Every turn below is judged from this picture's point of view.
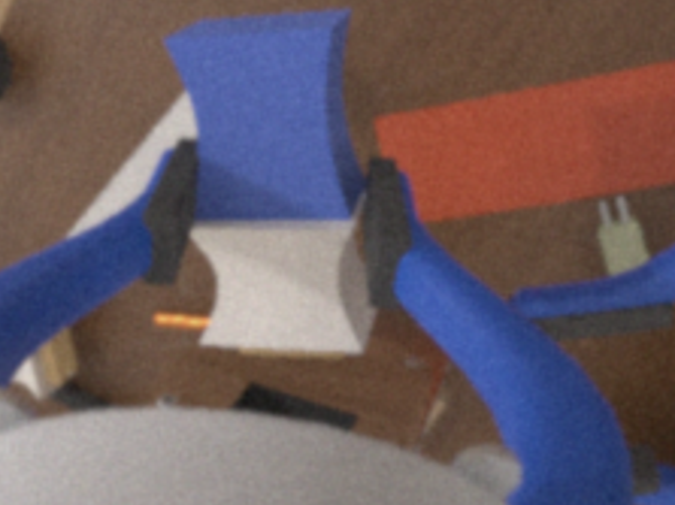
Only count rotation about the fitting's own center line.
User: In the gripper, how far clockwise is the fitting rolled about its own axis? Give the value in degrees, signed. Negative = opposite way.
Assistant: 12
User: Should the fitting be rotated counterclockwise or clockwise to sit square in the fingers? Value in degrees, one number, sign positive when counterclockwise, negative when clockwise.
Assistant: 12
